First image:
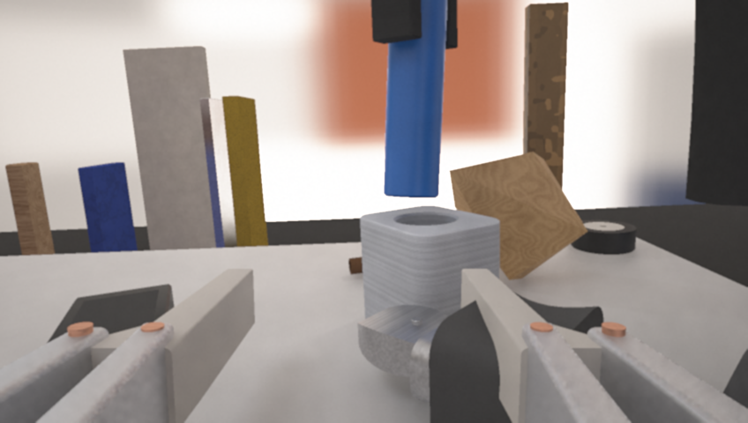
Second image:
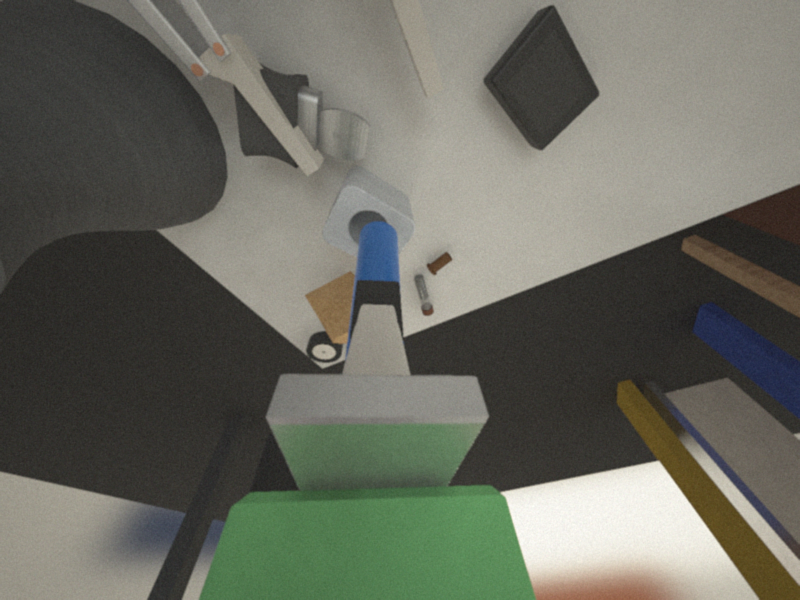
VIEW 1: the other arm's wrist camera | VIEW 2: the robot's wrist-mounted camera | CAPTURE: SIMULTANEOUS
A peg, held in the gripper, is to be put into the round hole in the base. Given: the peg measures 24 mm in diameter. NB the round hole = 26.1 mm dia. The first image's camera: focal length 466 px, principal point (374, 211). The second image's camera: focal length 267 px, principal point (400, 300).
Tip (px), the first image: (410, 197)
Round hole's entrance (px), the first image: (425, 218)
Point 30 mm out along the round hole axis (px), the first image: (424, 147)
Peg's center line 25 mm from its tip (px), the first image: (413, 138)
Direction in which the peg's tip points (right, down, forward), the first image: [-0.03, 1.00, 0.07]
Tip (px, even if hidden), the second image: (378, 237)
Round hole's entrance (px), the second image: (368, 230)
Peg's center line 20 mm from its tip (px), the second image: (378, 257)
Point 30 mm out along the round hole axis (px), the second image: (366, 253)
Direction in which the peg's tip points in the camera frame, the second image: [-0.04, -0.73, 0.68]
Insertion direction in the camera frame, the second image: [-0.05, -0.64, 0.77]
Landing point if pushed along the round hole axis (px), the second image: (379, 231)
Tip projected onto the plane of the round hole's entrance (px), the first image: (411, 217)
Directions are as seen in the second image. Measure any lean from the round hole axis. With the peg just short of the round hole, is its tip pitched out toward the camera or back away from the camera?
Out toward the camera
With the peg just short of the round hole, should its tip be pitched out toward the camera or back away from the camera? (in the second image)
Back away from the camera
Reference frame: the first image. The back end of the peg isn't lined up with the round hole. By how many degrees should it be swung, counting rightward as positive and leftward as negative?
-4°
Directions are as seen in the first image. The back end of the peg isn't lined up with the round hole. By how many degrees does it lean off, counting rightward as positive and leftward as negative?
+4°
